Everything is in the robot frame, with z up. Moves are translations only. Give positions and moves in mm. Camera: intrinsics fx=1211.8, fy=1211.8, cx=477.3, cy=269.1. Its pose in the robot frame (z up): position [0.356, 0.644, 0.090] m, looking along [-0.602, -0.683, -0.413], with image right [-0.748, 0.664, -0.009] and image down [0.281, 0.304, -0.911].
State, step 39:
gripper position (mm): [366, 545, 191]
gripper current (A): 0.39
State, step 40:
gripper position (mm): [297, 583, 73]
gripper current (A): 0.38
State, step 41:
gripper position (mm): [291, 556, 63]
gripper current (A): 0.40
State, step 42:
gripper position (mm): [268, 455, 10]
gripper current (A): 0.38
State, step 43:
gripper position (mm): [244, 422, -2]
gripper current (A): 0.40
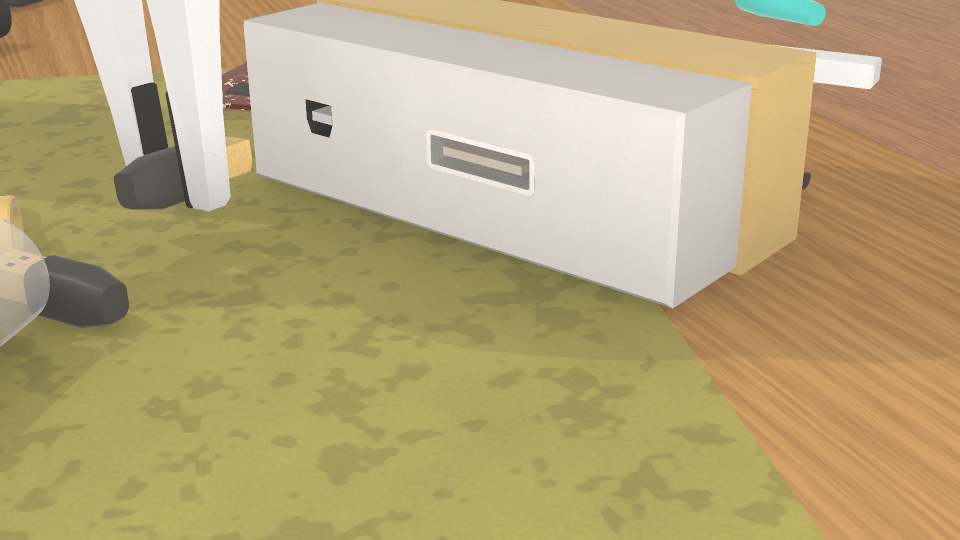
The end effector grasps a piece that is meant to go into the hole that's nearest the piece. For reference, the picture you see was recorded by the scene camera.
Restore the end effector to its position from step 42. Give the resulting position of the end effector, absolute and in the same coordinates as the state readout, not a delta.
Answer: [268, 455, 10]
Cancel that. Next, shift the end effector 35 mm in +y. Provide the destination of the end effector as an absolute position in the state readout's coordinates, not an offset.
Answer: [244, 457, -2]
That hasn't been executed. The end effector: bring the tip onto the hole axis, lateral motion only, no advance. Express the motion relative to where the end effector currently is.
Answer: [0, 3, 3]
